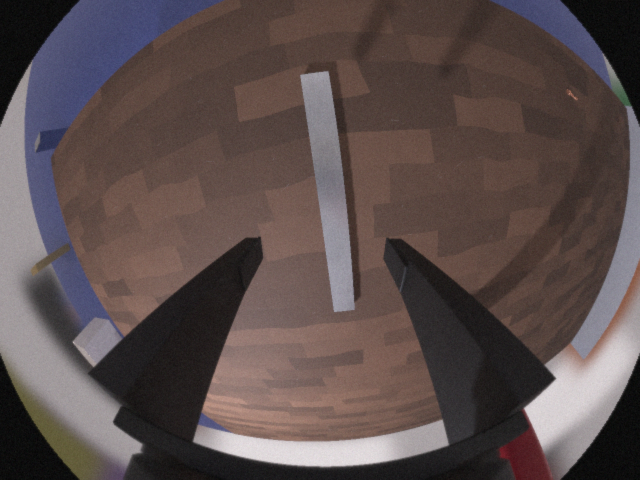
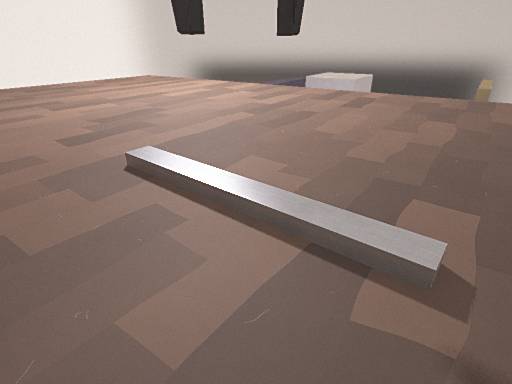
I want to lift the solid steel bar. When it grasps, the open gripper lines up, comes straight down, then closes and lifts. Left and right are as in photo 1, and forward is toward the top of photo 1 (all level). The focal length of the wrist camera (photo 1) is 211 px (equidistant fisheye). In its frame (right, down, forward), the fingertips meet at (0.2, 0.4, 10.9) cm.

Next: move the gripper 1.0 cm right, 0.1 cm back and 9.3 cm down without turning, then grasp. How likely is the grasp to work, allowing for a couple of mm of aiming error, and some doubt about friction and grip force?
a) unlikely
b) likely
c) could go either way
c
